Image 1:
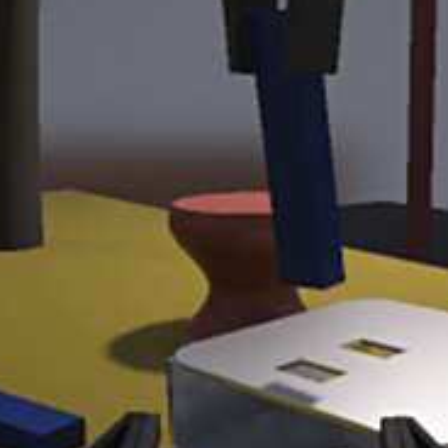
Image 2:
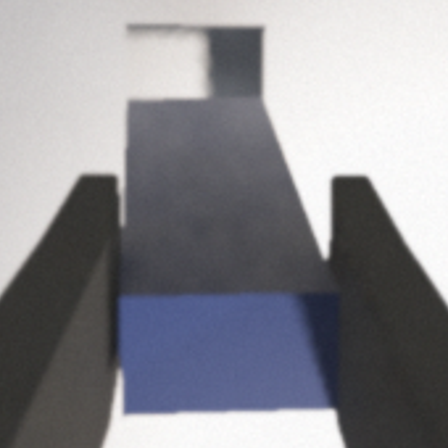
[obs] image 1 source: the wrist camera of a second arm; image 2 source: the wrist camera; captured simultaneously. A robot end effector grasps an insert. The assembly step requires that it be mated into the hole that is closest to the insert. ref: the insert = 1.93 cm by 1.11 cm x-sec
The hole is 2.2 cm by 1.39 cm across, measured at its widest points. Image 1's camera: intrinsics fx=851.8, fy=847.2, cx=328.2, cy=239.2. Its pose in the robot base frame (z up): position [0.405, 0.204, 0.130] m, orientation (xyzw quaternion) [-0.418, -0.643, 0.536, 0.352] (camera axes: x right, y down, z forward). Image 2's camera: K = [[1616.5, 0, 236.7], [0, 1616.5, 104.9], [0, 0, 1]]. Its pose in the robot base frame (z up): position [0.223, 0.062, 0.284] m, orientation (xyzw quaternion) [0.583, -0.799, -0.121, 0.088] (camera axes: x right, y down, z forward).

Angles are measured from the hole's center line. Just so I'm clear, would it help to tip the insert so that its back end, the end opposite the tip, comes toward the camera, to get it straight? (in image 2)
No
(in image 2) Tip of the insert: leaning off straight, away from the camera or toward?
Away
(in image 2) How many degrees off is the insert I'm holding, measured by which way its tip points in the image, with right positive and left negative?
-3°
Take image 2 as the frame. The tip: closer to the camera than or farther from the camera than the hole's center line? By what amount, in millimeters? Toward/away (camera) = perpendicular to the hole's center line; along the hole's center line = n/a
farther, 2 mm
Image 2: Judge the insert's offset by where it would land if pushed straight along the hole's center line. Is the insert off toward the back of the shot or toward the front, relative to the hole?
Toward the back
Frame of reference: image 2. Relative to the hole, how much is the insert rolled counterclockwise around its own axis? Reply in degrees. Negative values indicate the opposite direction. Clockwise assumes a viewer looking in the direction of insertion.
0
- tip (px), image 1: (312, 283)
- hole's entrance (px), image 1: (310, 370)
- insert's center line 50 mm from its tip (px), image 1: (295, 132)
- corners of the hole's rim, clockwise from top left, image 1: (272, 368), (300, 358), (349, 372), (320, 383)
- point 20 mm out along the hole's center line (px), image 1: (310, 312)
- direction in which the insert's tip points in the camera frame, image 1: [0.10, 0.97, 0.21]
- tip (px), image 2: (195, 136)
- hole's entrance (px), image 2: (195, 66)
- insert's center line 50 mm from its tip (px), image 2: (211, 235)
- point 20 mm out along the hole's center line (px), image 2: (192, 103)
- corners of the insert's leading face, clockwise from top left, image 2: (126, 98), (263, 96), (263, 173), (127, 175)
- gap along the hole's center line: 30 mm
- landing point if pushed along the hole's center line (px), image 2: (199, 78)
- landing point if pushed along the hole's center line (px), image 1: (312, 368)
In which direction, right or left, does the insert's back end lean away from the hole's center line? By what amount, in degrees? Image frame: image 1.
left, 6 degrees
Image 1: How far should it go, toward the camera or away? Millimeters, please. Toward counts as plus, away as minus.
+2 mm
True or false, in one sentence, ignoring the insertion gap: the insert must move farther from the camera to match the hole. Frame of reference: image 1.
False, it must not move farther from the camera.
